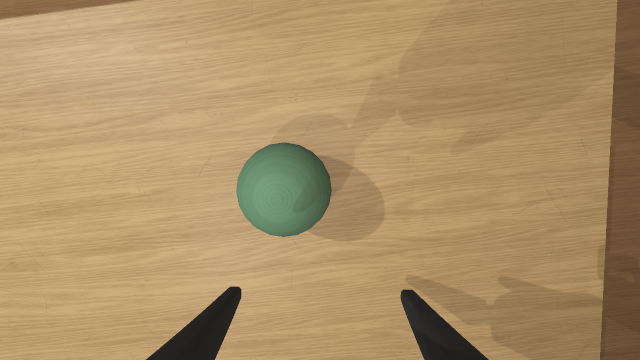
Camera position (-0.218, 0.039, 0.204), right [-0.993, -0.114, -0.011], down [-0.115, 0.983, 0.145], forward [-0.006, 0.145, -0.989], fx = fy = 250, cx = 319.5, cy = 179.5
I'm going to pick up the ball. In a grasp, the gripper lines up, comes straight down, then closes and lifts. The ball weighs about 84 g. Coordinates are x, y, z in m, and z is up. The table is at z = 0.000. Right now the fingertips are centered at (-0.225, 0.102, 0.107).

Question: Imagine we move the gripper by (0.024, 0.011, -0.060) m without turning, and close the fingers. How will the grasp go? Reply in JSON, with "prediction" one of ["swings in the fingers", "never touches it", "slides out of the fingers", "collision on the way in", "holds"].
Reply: {"prediction": "never touches it"}

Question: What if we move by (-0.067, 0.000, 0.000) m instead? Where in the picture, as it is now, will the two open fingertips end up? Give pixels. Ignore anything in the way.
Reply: (398, 310) and (557, 312)

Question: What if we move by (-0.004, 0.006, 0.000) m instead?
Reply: (250, 305) and (408, 308)

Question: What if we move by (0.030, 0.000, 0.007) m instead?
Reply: (159, 293) and (328, 296)

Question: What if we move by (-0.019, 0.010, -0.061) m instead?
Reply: (297, 254) and (398, 256)
